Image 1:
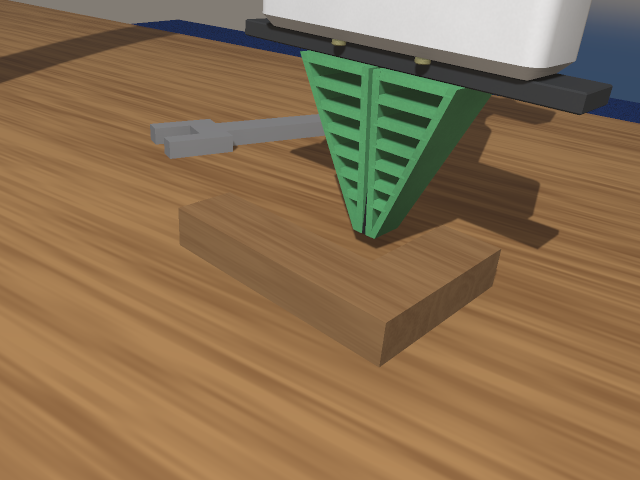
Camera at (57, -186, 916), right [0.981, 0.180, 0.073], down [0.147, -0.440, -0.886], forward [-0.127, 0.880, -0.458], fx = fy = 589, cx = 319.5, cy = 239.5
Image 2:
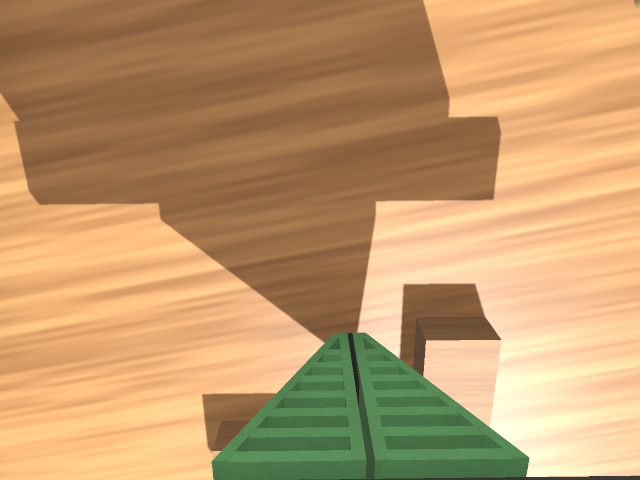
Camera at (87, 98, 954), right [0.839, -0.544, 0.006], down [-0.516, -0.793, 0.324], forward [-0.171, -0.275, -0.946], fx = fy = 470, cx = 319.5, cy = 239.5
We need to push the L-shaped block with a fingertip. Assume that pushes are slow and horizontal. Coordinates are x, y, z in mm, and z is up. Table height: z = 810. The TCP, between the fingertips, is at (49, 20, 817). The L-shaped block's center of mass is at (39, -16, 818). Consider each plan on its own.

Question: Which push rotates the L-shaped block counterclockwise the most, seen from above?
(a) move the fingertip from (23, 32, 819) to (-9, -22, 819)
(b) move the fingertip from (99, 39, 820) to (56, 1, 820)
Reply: (a)

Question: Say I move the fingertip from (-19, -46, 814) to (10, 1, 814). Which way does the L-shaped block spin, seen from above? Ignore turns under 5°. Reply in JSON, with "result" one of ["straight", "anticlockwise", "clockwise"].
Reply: {"result": "clockwise"}

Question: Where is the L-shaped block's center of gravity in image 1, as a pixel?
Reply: (336, 268)

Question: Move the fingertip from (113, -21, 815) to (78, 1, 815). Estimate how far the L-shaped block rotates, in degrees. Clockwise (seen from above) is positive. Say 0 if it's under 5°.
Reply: -14

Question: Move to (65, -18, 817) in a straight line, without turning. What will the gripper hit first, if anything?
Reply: The L-shaped block

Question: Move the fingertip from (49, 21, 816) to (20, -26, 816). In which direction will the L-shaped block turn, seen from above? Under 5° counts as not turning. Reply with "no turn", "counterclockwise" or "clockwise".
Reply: counterclockwise
